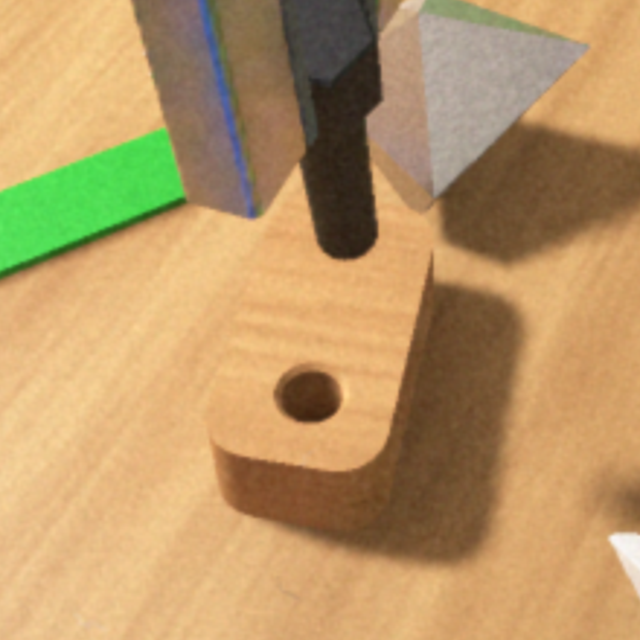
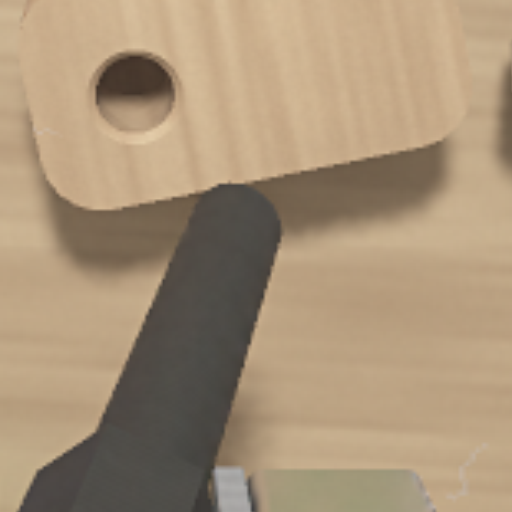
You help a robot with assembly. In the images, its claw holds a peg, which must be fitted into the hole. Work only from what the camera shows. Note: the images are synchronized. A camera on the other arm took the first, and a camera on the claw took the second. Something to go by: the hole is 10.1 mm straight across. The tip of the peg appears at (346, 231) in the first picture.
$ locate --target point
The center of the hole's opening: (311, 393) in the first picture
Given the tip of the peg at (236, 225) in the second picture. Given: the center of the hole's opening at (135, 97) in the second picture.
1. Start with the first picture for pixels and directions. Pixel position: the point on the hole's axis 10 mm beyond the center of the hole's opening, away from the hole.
(308, 357)
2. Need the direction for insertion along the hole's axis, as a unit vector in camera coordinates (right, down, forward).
[0.00, 0.65, 0.76]
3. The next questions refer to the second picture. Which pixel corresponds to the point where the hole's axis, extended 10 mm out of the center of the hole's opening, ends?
(137, 125)
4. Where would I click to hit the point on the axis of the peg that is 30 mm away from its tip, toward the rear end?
(168, 411)
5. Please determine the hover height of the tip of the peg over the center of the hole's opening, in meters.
0.0308 m
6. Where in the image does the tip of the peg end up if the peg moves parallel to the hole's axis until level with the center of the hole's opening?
(212, 120)
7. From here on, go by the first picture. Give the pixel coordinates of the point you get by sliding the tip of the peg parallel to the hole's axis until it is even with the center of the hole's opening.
(353, 353)
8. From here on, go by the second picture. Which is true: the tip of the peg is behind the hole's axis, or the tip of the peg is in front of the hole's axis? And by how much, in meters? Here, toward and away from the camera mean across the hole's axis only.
behind, 0.0044 m
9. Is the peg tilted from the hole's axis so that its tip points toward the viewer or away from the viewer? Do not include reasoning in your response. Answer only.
toward
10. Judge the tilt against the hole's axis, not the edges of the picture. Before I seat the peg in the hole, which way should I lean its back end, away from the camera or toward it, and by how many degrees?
Toward the camera, by 3 degrees.
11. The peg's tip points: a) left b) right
b
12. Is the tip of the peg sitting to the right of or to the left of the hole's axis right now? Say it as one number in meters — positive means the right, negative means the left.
0.0092
